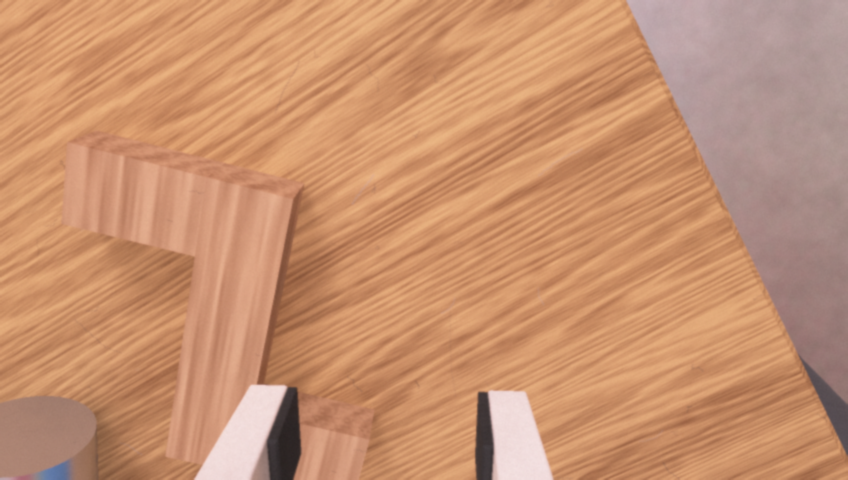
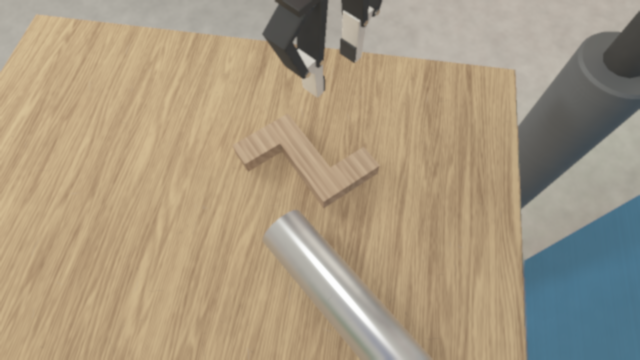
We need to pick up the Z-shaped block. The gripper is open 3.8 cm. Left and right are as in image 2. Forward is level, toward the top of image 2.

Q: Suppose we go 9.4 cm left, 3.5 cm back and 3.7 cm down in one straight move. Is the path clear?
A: Yes
